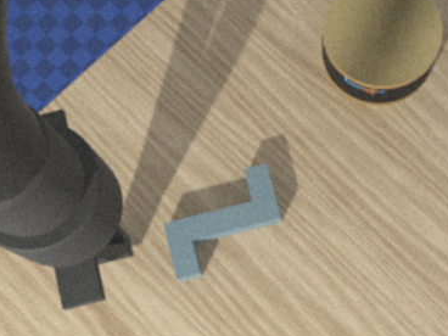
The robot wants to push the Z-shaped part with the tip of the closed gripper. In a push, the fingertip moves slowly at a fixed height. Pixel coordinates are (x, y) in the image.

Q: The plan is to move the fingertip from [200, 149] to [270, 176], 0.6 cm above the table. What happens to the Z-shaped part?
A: It slides, and turns clockwise by about 15° (seen from above).
